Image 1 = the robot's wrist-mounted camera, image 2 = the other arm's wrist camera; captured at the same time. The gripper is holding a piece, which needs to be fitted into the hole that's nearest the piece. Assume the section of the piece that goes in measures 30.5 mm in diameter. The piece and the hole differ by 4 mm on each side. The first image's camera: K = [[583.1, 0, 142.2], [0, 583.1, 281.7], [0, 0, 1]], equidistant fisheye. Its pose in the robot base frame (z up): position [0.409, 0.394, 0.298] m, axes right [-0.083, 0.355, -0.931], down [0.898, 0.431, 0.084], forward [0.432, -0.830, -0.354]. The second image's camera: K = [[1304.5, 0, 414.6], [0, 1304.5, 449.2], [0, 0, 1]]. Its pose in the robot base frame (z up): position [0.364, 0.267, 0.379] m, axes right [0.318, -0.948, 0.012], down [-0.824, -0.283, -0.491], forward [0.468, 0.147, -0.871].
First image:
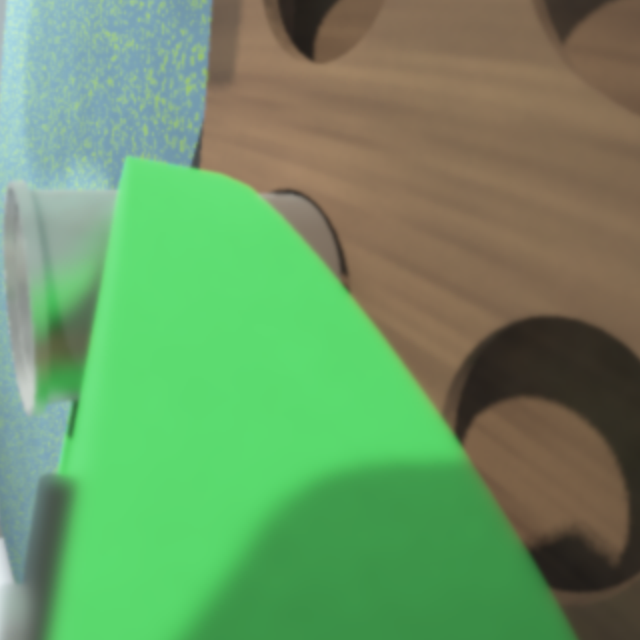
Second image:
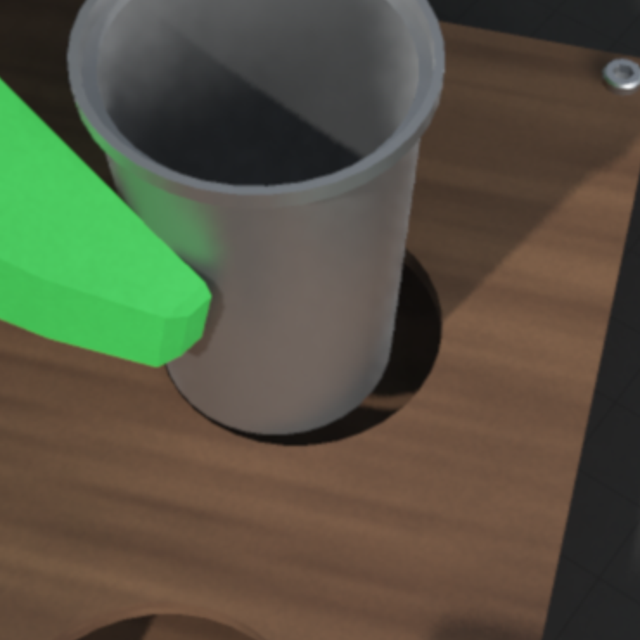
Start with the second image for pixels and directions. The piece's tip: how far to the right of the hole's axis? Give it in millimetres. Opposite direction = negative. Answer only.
-3.4

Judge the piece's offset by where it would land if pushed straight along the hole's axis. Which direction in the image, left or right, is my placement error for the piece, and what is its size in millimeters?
Left, 3.4 mm

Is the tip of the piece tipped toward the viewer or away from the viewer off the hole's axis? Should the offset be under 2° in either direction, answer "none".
none

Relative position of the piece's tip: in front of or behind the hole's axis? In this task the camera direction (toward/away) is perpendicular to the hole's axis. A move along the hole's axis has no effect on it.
In front

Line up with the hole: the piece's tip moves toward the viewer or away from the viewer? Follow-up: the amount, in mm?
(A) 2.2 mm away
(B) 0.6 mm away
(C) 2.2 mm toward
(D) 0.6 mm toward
A
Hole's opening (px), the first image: (285, 287)
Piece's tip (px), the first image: (291, 276)
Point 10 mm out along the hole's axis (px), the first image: (241, 292)
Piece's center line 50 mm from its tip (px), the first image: (21, 298)
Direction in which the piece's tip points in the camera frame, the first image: [0.95, -0.08, 0.32]
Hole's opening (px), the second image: (301, 323)
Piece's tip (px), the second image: (277, 335)
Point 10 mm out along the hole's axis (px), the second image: (296, 278)
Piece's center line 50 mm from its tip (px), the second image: (258, 56)
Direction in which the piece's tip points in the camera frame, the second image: [-0.05, 0.49, 0.87]
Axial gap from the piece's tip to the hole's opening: 0.8 mm
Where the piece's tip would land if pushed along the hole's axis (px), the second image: (278, 339)
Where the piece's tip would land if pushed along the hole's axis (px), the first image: (294, 275)

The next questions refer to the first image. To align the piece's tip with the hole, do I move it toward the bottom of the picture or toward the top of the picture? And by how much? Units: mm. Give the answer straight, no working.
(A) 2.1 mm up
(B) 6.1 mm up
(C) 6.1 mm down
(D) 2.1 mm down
D

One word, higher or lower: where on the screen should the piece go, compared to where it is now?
lower

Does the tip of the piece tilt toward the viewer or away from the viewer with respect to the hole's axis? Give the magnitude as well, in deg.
Toward, 2°
